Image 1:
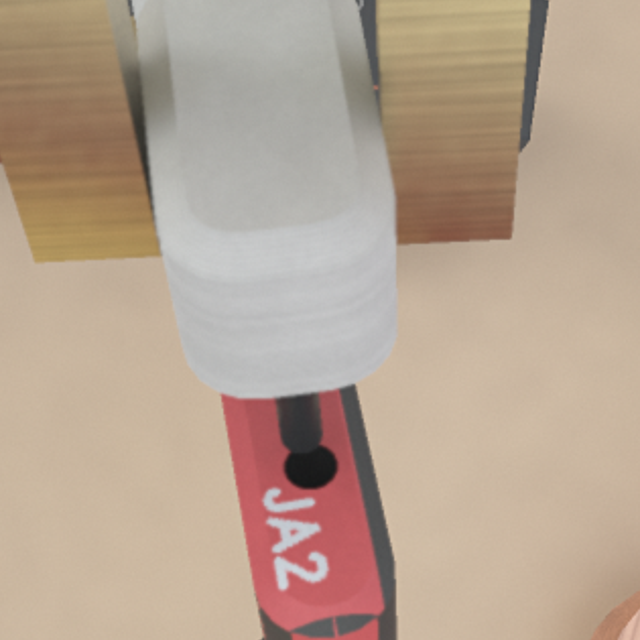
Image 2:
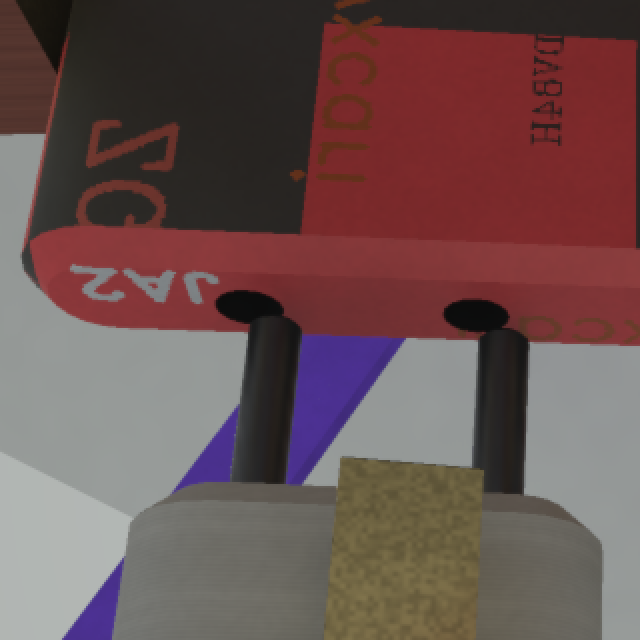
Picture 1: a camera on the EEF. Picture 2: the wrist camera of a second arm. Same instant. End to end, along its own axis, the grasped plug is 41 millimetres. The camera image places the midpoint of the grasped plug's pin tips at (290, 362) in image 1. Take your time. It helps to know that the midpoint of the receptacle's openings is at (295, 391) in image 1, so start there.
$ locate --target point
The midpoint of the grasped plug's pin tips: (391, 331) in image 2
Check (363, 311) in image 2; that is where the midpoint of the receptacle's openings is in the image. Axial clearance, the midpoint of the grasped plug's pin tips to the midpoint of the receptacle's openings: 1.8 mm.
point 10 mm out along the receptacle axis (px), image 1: (289, 336)
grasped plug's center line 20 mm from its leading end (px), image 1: (276, 243)
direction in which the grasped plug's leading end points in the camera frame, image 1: [0.03, 0.49, 0.87]
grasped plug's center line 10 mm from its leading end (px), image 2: (383, 435)
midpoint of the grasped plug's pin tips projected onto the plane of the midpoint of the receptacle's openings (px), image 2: (393, 312)
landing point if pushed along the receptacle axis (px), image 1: (292, 372)
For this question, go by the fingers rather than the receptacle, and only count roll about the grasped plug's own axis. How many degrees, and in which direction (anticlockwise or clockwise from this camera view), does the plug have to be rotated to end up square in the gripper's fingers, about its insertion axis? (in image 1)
6°, clockwise
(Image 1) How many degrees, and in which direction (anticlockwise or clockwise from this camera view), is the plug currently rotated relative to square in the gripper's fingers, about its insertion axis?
6°, anticlockwise
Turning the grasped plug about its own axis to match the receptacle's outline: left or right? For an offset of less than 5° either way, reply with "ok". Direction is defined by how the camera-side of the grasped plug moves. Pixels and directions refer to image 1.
ok
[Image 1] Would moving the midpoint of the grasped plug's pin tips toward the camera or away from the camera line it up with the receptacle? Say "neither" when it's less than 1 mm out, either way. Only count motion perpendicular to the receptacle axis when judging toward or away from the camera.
toward
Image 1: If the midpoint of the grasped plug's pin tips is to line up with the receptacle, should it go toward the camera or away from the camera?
toward
